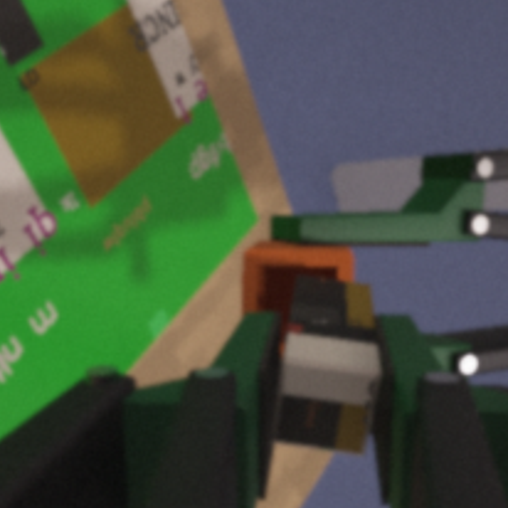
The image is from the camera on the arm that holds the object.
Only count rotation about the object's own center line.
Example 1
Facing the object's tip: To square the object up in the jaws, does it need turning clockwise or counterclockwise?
clockwise

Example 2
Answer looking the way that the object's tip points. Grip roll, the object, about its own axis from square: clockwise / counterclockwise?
clockwise
